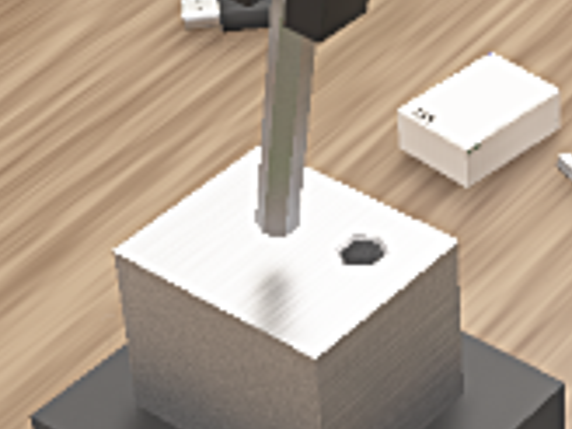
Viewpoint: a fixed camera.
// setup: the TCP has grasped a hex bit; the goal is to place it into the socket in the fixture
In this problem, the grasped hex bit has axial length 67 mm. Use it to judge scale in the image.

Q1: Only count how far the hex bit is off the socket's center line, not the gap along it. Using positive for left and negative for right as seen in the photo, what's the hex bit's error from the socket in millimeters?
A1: +12.8 mm
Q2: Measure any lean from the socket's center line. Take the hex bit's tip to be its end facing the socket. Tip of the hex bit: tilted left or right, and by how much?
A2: Left by 8°
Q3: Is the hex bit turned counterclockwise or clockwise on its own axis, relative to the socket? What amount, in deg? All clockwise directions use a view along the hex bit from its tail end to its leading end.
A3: Unclear from this view: somewhere between 5° clockwise and 24° counterclockwise. I'd look again from closer, or from another side.
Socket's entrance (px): (362, 250)
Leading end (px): (276, 226)
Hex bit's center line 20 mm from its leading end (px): (285, 124)
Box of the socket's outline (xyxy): [340, 236, 384, 264]
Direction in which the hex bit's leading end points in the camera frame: [-0.16, 0.80, 0.57]
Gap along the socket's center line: 6.4 mm
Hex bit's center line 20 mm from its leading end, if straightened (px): (266, 123)
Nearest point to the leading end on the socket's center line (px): (360, 219)
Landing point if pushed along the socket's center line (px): (279, 257)
